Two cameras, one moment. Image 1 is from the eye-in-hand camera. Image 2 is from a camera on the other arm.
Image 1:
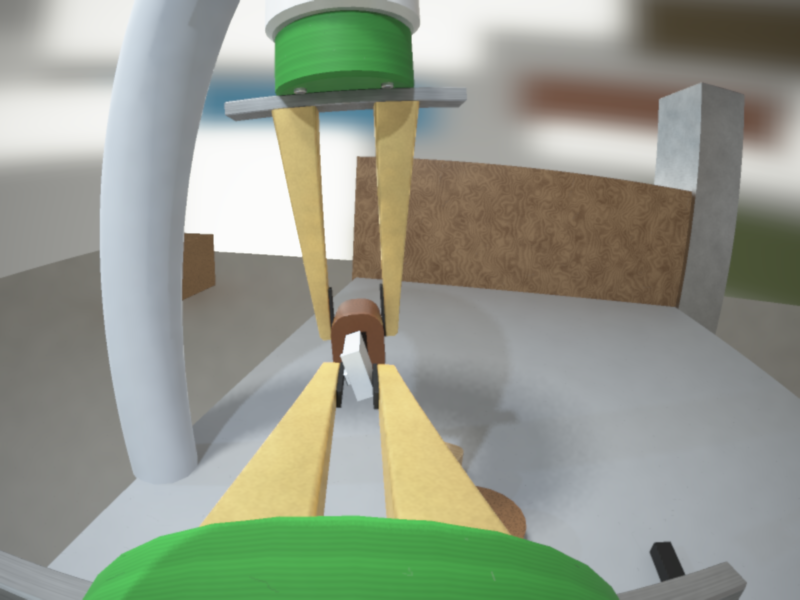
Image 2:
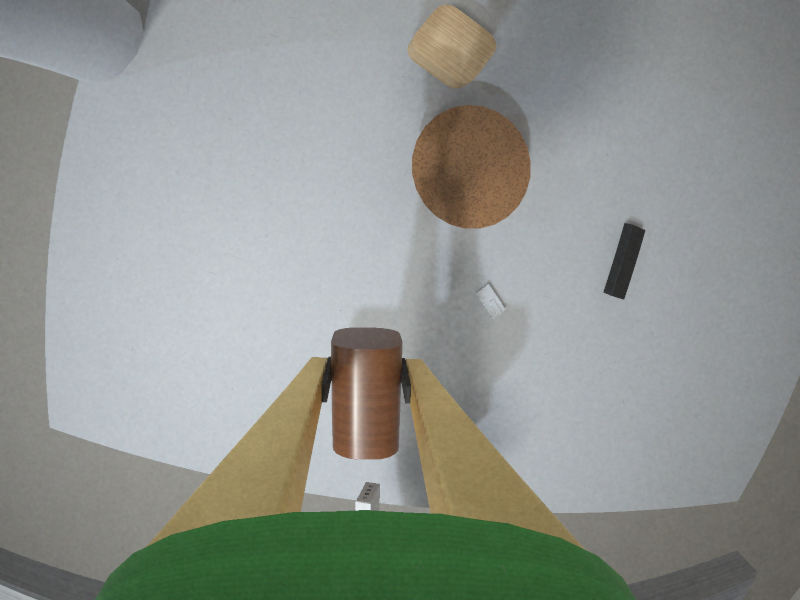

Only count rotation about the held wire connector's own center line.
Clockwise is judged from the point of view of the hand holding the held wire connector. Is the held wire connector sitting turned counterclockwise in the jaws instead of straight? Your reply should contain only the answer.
Yes
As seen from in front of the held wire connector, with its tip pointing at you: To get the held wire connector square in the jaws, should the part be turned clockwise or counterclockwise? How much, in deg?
21° counterclockwise
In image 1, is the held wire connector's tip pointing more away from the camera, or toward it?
Away
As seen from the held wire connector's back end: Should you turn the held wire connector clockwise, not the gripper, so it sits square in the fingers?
Yes
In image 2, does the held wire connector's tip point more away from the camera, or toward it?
Toward
